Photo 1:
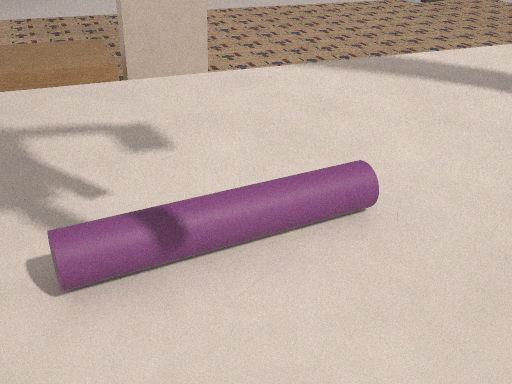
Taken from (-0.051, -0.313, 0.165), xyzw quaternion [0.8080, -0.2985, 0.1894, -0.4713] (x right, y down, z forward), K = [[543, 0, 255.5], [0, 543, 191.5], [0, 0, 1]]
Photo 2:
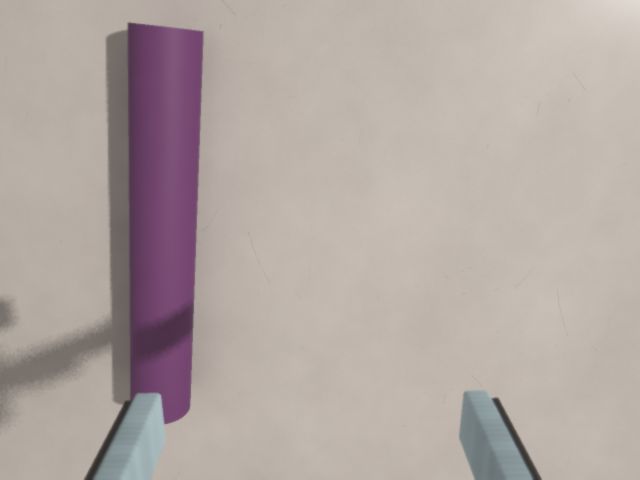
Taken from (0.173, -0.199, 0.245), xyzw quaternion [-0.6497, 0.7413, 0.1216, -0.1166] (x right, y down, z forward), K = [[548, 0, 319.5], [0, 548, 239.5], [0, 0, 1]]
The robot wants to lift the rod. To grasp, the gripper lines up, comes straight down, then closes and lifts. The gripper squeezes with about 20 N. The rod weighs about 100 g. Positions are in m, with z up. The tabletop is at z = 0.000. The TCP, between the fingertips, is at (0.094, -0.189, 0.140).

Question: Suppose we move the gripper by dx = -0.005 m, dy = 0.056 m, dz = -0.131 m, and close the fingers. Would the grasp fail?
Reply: No

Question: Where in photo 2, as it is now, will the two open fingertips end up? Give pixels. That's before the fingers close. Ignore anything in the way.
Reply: (119, 258) and (267, 257)

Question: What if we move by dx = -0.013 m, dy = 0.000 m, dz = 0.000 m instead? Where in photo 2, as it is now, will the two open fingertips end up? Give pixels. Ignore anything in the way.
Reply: (176, 461) and (462, 458)

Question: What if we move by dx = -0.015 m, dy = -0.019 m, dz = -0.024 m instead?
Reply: (266, 397) and (509, 395)

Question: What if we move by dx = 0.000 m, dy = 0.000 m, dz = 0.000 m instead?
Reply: (164, 418) and (460, 415)

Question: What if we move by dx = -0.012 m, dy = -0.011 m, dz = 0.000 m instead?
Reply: (222, 453) and (510, 450)

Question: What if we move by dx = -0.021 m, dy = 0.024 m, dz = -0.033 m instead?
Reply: (128, 414) and (355, 412)

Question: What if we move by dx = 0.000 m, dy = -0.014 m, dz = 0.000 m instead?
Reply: (222, 410) and (519, 407)

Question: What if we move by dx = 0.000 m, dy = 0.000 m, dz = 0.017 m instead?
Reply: (142, 470) and (481, 466)
